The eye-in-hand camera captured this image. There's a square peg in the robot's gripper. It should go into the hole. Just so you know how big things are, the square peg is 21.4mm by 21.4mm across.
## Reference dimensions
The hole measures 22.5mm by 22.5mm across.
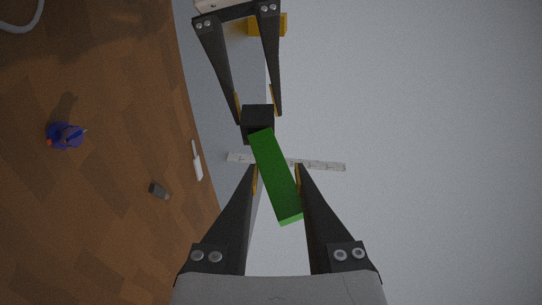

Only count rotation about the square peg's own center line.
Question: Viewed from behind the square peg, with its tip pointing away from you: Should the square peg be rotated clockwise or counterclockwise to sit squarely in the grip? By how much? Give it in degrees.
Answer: Clockwise, 6°
